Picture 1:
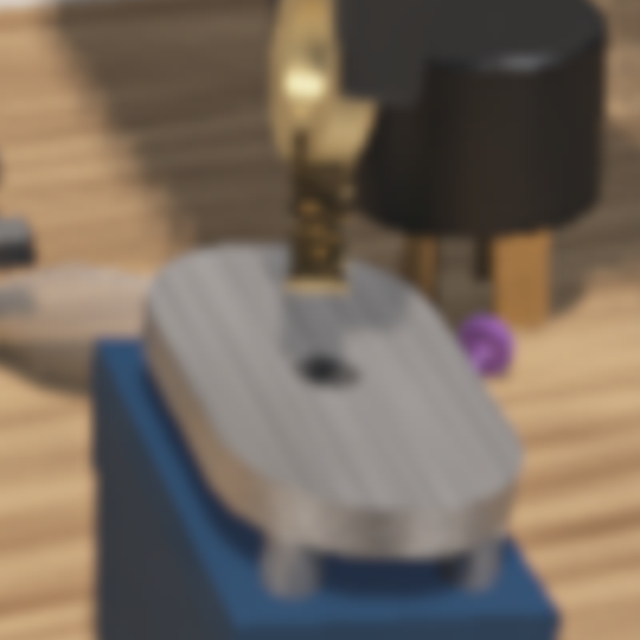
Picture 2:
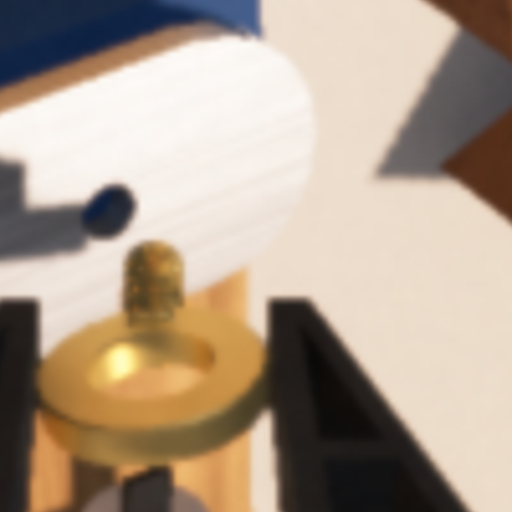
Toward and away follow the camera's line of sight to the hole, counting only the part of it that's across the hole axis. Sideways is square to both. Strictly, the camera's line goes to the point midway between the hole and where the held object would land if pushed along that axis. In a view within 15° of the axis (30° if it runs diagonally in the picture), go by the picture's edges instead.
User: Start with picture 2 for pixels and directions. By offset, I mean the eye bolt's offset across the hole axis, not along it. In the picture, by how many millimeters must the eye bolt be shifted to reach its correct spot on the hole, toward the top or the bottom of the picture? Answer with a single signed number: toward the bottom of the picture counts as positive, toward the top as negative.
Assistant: -1.4 mm
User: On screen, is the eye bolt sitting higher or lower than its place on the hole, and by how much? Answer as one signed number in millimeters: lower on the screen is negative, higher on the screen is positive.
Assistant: -1.4 mm
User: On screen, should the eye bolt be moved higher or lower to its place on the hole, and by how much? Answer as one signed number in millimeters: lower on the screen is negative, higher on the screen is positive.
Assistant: +1.4 mm
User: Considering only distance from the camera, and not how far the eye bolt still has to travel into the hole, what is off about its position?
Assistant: It is too far from the camera
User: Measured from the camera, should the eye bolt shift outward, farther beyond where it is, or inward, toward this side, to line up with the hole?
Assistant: Inward
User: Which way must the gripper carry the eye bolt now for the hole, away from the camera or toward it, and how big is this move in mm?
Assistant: Toward the camera, 1.7 mm.
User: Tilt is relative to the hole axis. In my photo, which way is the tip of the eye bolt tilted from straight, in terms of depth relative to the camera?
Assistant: Away from the camera
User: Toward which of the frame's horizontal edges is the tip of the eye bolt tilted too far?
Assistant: Toward the top edge
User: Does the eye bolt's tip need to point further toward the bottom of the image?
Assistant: Yes
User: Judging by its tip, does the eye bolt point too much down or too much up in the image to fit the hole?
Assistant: up
